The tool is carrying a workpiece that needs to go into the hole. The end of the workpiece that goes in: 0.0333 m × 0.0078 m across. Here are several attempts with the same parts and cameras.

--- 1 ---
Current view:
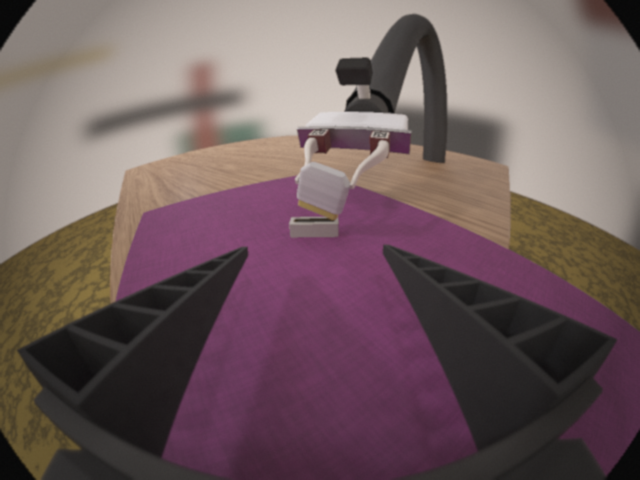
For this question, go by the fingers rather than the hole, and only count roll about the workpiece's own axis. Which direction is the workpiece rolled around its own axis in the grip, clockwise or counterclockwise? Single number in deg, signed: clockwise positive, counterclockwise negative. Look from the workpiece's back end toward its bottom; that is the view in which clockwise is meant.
2

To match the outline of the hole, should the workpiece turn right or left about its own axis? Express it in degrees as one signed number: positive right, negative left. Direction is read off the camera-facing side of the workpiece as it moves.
22

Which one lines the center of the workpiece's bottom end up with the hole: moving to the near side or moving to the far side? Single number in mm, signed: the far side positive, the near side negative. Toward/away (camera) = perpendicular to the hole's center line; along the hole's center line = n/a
1.0

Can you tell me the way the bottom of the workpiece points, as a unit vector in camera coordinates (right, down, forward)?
[-0.18, 0.68, 0.71]

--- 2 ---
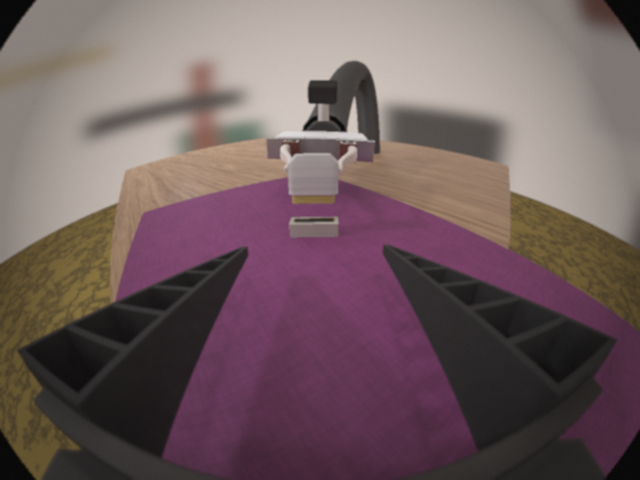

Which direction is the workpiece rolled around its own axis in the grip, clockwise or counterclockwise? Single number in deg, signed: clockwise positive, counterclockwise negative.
-3

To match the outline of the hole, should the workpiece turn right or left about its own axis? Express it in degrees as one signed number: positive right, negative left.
0

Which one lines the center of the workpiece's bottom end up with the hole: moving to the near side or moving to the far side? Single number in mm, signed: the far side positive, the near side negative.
0.0

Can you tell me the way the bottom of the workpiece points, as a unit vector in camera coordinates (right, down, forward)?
[0.01, 0.87, 0.49]

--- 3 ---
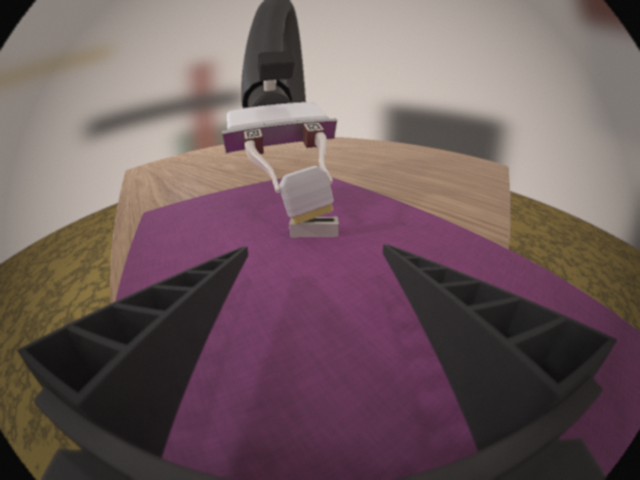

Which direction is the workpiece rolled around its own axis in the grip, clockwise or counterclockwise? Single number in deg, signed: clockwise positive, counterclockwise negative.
1

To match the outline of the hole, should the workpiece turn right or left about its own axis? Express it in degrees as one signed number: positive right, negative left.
-19

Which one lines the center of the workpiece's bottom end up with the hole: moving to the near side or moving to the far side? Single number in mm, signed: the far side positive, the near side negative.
2.5

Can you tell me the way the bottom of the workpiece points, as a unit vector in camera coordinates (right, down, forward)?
[0.24, 0.85, 0.48]

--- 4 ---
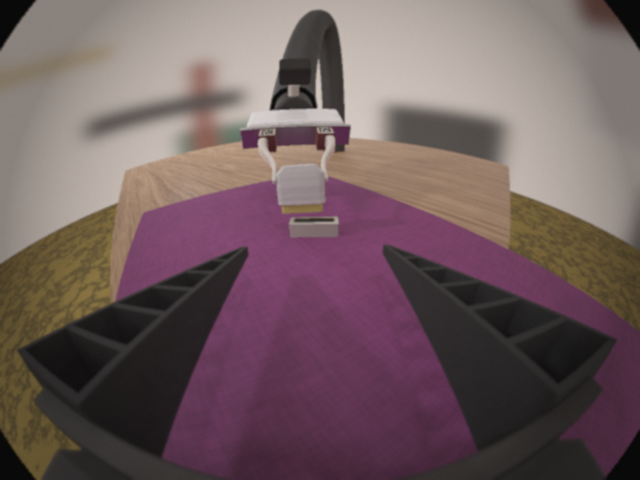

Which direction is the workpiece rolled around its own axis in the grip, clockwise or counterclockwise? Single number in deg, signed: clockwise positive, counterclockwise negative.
9

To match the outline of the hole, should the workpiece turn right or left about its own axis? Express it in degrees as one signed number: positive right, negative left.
1

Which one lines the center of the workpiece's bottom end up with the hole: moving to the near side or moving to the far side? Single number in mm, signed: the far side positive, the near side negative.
-3.8

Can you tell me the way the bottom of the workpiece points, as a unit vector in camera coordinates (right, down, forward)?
[0.05, 0.91, 0.42]

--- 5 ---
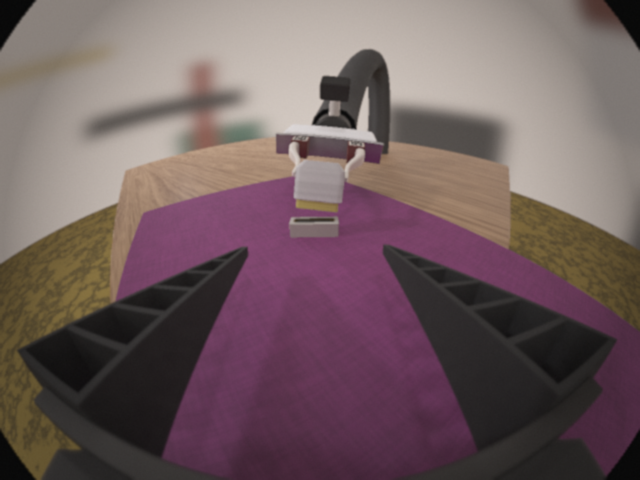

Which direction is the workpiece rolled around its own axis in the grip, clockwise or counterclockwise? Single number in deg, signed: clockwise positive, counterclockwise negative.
0

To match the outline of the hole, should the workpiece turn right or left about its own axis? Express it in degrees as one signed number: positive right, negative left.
5

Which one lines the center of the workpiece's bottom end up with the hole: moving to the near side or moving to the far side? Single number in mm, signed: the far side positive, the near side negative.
0.5

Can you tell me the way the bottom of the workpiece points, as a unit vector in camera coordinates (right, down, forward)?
[-0.10, 0.94, 0.34]

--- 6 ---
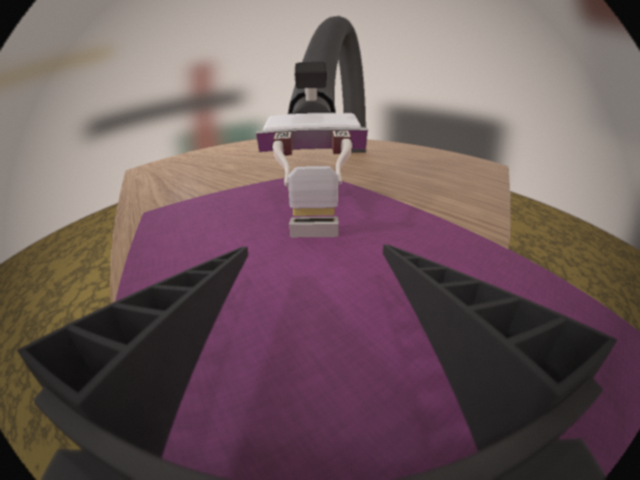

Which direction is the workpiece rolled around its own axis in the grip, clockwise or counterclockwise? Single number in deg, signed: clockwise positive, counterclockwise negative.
2

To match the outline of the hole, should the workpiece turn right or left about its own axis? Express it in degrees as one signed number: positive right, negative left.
0

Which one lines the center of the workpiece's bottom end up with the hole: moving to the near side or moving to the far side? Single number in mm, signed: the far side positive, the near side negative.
0.0

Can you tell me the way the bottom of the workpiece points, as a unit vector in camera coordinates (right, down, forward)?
[0.02, 0.87, 0.48]

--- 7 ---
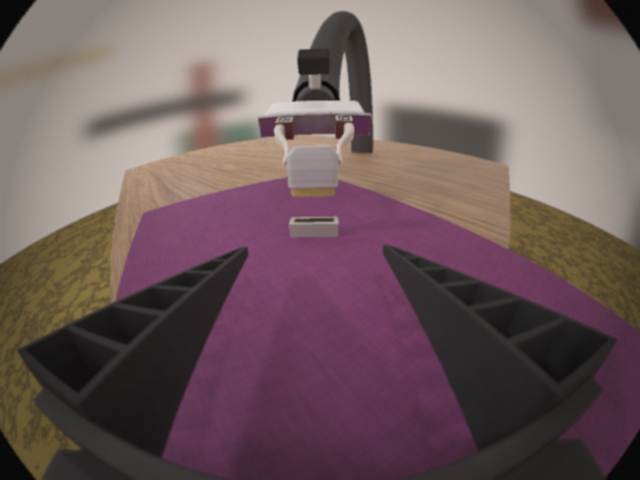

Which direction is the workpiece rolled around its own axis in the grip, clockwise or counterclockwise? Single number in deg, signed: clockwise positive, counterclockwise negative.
0

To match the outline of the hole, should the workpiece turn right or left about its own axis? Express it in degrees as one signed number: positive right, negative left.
0

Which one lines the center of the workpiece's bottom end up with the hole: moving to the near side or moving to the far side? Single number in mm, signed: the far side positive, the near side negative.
0.0

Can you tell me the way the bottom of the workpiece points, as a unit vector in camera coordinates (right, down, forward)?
[0.02, 0.87, 0.48]

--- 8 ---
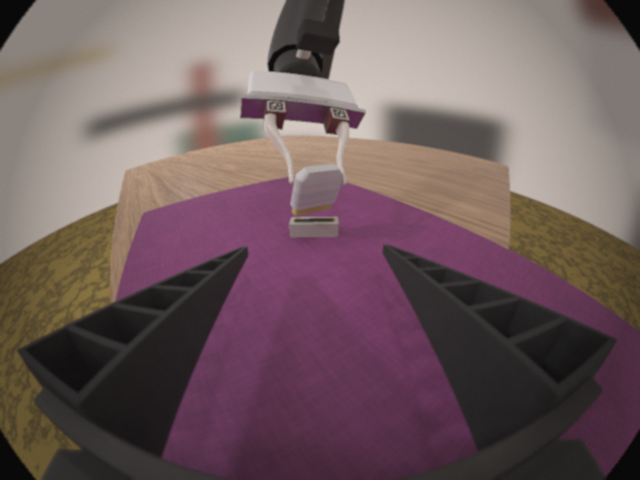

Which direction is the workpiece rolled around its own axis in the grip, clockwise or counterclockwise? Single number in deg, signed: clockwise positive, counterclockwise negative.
-17

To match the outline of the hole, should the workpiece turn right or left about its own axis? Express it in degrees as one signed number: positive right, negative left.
-33

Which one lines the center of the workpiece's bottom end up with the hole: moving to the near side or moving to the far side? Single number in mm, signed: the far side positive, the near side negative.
2.9

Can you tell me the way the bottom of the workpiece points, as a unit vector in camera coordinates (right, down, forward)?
[-0.21, 0.67, 0.71]
